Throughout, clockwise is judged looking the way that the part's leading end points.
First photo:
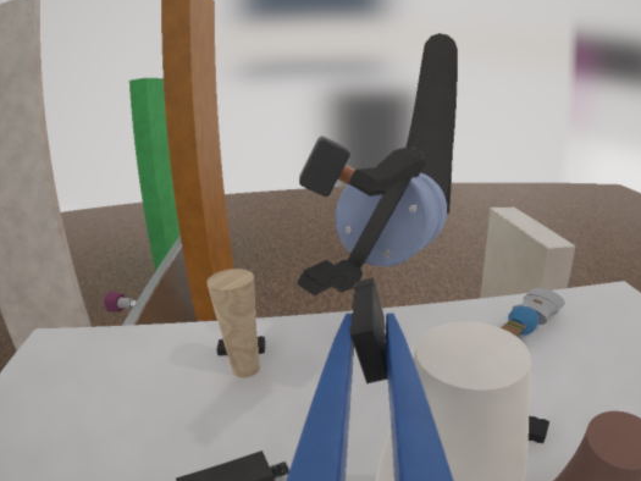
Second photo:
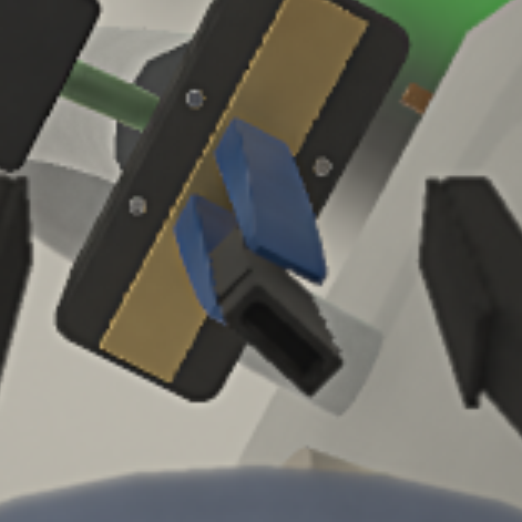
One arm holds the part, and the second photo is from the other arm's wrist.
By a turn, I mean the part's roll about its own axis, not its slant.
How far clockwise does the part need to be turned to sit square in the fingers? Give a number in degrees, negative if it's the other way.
15
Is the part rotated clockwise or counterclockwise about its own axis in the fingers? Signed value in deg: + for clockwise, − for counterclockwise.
-15
